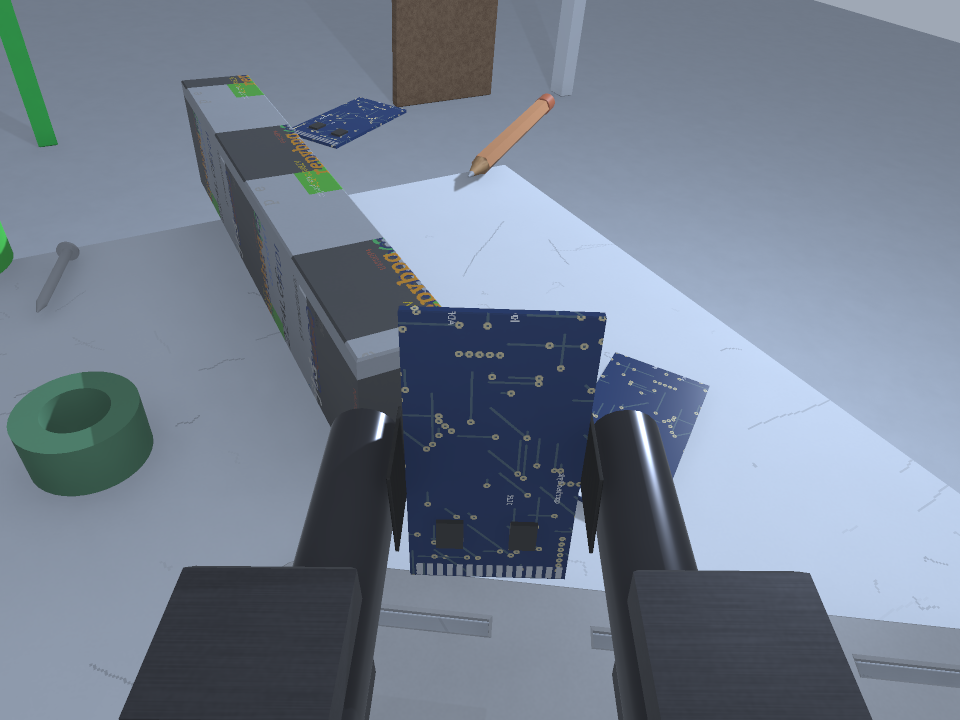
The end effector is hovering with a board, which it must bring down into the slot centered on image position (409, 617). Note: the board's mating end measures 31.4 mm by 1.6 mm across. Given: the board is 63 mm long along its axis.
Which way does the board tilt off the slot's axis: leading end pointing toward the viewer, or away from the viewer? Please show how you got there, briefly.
If it were straight, the board would be seen about 33° from end-on
It's seen about 37° from end-on
Its top leans 37 - 33 = 4° away from the viewer, so its leading end points toward the viewer
Answer: Toward

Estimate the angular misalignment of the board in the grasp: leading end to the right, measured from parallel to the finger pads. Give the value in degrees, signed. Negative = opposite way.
-2

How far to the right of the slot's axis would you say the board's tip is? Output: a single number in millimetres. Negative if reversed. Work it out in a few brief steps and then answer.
Leading end at [487, 574], slot at [409, 617]
Gap along the axis ≈ 12.4 mm
Pushed straight in, it lands at [483, 607]
Its miss has a component of 72.5 px to the right
Scale that way ≈ 4.69 px/mm
Offset = 72.5 / 4.69 = 15.5 mm
Answer: +15.5

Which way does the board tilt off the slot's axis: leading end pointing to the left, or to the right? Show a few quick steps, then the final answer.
Leading end at [487, 574]
50 mm back along its center line: [498, 380]
If it were straight, that would be at [511, 394]
The difference has a component of 13.4 px to the left
At about 6.23 px/mm, that's 13.4 / 6.23 = 2.2 mm
Its top leans asin(2.2 / 50) = 3° that way, so its leading end points to the right
Answer: Right

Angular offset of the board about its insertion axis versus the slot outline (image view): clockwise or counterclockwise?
counterclockwise

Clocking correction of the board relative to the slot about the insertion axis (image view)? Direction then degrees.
CW 3 deg

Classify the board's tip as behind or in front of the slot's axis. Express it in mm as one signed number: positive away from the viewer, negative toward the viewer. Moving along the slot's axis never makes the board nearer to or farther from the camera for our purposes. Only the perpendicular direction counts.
+3.6

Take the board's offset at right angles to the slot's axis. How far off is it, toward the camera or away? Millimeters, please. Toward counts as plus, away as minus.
-3.6 mm

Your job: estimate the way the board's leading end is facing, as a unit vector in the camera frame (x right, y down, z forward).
[-0.03, 0.81, 0.59]

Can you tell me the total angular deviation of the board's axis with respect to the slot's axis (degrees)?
4°
